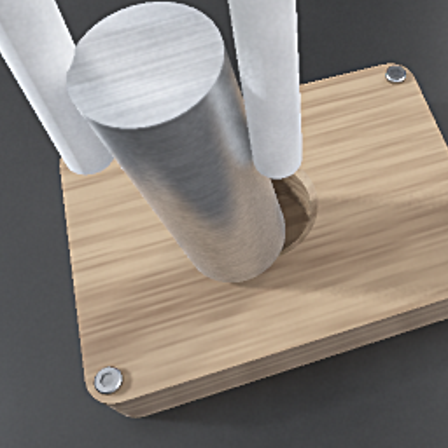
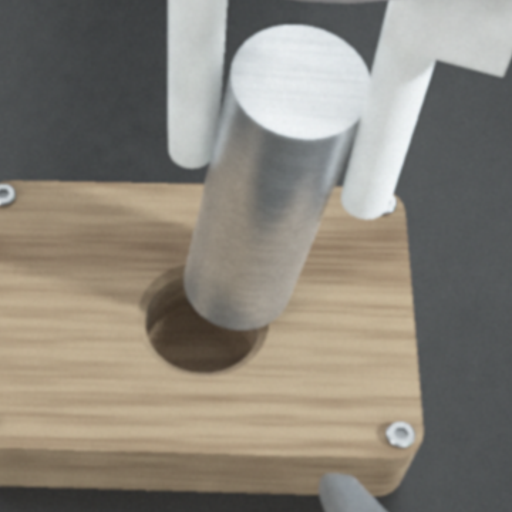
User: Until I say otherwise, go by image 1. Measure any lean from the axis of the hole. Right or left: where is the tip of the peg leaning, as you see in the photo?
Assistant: right
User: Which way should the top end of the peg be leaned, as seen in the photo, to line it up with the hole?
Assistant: Right
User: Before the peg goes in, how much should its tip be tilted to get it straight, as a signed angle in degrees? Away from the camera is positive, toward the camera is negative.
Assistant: +1.5°
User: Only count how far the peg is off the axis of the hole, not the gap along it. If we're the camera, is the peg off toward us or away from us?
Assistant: toward us
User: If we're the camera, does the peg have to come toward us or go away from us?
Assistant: away from us
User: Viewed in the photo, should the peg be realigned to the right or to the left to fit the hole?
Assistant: Right
